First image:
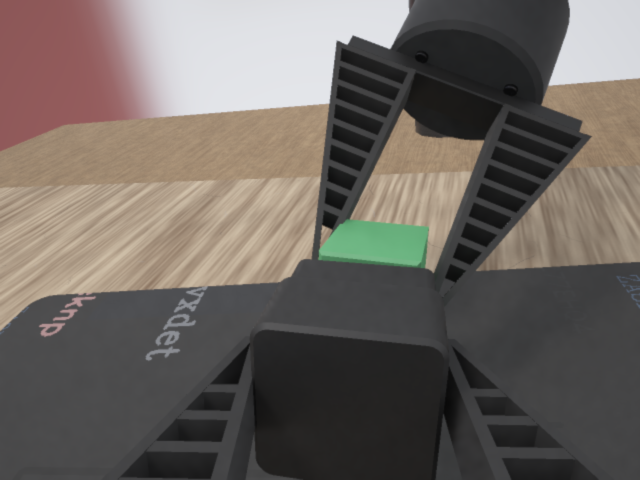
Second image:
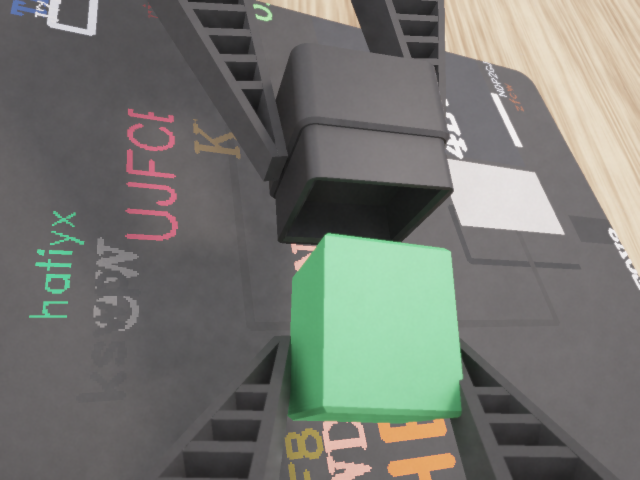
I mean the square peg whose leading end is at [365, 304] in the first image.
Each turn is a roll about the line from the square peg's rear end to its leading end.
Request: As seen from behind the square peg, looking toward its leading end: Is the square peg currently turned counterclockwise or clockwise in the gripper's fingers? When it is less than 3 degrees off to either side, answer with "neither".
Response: Clockwise
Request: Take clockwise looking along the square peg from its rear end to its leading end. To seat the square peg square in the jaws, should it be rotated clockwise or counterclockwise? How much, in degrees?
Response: 19 degrees counterclockwise
